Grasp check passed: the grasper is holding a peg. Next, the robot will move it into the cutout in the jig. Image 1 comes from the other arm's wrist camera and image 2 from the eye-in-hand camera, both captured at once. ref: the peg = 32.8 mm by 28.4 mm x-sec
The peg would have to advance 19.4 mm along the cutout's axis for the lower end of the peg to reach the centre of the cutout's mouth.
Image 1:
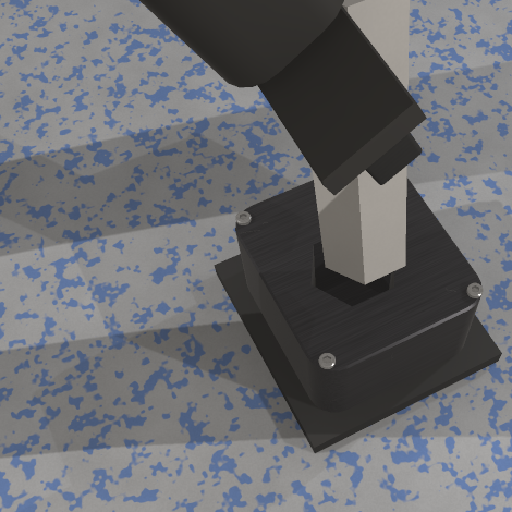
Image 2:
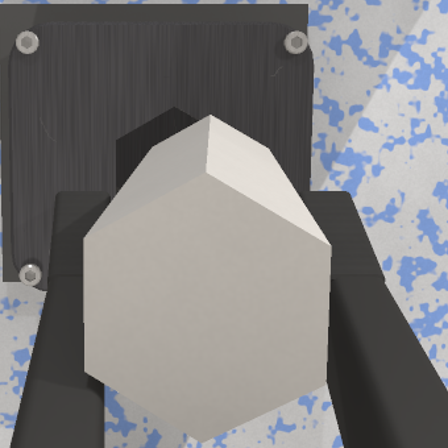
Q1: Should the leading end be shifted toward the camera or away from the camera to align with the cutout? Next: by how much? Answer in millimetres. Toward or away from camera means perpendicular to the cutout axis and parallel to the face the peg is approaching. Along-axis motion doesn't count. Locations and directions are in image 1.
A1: 5.6 mm away
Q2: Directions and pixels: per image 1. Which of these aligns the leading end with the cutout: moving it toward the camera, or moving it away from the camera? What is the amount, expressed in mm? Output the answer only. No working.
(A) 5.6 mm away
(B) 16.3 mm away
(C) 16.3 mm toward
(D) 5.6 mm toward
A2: A
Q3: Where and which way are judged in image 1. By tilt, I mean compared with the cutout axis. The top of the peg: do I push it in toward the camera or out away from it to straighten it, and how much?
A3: In toward the camera, 6 degrees
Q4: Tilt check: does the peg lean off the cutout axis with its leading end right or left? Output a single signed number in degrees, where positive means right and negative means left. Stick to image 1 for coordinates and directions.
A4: +5
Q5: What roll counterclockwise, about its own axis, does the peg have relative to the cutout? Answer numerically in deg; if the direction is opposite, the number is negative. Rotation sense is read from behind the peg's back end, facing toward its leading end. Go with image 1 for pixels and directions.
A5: 0
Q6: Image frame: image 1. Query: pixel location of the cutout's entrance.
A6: [353, 265]
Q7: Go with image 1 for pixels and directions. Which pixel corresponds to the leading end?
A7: [365, 248]
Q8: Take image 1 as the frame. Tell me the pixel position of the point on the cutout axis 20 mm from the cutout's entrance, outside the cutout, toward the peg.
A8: [354, 234]
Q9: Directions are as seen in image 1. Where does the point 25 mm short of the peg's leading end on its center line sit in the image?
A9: [362, 197]
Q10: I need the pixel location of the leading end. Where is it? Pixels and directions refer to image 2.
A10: [209, 180]
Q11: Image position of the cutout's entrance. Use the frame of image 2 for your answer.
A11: [174, 173]
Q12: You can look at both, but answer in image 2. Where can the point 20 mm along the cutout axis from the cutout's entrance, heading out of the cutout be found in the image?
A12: [181, 184]
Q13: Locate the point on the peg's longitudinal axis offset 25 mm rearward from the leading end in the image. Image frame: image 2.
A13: [208, 198]
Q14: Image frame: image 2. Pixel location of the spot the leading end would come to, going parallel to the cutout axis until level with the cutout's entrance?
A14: [200, 170]
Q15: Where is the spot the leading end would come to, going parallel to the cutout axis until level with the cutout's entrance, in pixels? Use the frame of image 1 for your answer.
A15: [363, 278]
